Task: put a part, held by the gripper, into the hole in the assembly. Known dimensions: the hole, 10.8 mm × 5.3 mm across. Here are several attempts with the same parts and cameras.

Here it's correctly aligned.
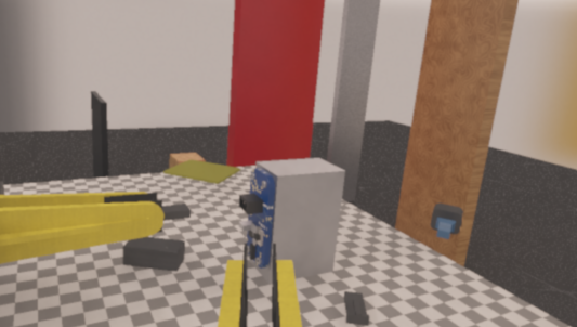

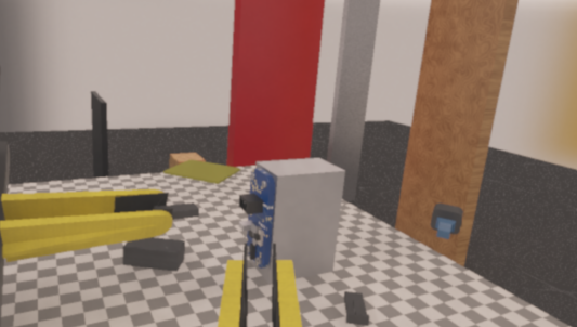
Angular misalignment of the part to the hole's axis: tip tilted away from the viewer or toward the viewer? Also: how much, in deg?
0°

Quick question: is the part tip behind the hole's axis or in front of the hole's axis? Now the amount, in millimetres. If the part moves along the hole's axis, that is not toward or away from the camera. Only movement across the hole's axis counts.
0.0 mm

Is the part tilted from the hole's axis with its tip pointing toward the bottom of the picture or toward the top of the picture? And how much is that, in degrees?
0°

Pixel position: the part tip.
(196, 209)

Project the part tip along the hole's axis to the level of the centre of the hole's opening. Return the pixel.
(242, 204)

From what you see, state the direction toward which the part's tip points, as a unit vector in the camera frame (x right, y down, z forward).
[0.91, -0.05, 0.42]

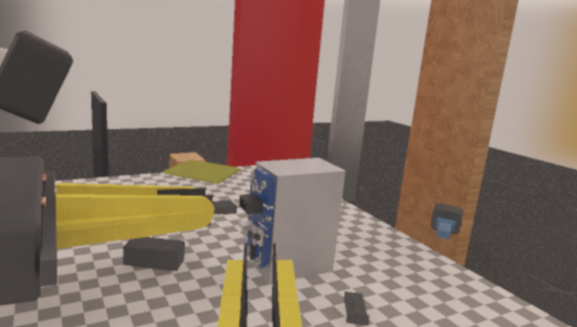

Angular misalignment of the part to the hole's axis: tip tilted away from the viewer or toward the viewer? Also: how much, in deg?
1° away

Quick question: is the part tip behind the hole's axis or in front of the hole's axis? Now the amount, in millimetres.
1.6 mm in front

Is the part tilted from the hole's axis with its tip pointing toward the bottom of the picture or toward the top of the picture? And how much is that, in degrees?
3° down

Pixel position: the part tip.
(234, 206)

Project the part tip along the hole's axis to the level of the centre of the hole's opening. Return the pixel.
(244, 205)

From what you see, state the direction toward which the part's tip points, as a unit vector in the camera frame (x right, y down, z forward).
[0.90, 0.00, 0.43]

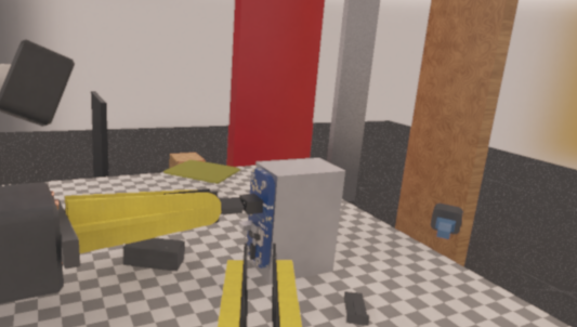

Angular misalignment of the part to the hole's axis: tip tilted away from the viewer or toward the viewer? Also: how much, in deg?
3° toward

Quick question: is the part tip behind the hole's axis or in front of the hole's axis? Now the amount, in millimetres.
0.0 mm

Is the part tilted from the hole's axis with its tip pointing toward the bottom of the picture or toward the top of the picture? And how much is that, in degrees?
2° down

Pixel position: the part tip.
(240, 204)

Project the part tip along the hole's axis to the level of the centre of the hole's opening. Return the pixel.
(242, 204)

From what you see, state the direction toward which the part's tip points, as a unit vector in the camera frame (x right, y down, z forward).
[0.93, -0.03, 0.36]

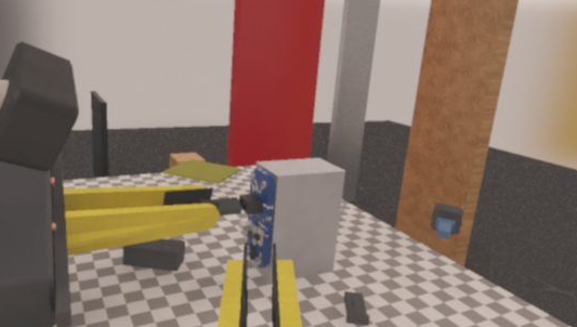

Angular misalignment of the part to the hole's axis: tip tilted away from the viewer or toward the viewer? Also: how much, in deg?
0°

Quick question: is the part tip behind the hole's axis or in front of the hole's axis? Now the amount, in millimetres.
1.4 mm behind

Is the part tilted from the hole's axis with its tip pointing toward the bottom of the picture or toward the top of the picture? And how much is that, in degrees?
0°

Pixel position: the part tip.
(239, 205)

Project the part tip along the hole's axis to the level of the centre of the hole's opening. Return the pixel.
(242, 204)

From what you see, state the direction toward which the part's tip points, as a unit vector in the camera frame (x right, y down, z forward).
[0.91, -0.05, 0.41]

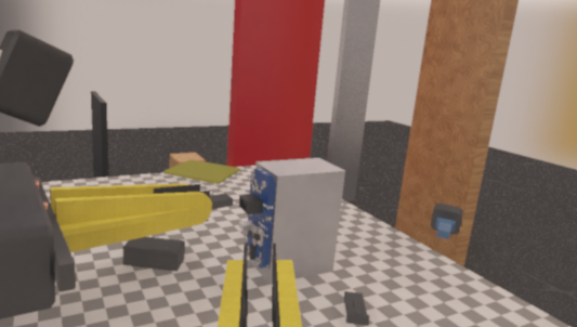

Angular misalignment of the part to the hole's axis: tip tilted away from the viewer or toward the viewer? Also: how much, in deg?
5° away

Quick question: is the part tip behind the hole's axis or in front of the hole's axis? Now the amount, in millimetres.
1.2 mm behind

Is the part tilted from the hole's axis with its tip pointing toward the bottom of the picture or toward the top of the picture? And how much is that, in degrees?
4° up

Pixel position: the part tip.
(229, 199)

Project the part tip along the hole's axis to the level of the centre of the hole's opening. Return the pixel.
(241, 198)

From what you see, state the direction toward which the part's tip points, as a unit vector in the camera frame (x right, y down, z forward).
[0.86, -0.12, 0.50]

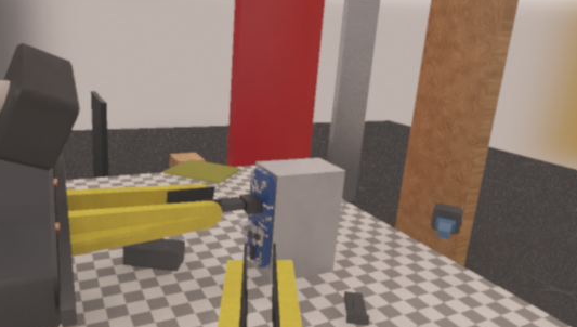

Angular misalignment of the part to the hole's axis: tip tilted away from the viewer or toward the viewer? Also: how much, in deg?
2° away

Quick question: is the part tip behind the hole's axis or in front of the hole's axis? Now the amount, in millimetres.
1.7 mm behind

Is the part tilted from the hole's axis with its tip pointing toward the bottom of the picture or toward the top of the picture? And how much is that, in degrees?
1° up

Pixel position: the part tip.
(241, 203)

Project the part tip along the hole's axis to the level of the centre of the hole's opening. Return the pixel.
(241, 203)

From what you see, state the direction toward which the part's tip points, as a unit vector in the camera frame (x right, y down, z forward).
[0.89, -0.06, 0.45]

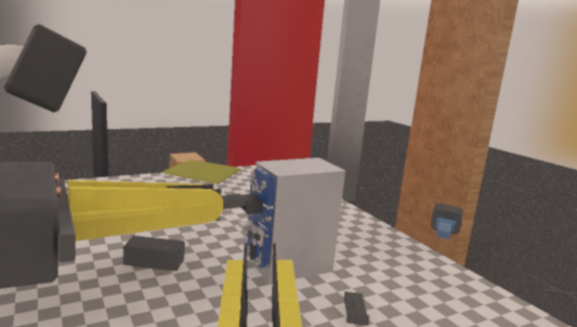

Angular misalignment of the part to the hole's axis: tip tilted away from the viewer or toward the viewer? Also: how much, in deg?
3° toward

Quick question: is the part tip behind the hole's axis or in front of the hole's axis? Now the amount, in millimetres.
1.7 mm in front

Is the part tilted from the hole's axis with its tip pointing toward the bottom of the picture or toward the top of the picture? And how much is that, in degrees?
3° up

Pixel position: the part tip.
(242, 199)

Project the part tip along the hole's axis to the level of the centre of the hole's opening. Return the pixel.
(243, 199)

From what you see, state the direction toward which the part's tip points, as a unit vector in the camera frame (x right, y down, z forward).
[0.92, -0.11, 0.38]
